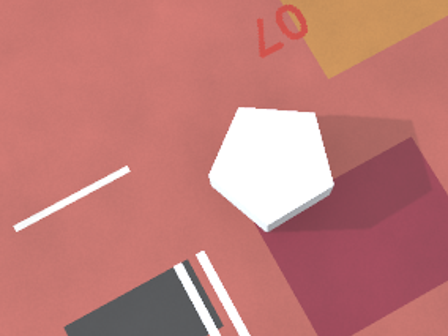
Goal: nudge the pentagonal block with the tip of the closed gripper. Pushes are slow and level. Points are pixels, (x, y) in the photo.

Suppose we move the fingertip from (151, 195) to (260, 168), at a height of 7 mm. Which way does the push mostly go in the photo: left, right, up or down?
right

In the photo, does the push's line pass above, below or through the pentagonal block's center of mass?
Through it

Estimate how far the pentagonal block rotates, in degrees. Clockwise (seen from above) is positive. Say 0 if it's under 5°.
0
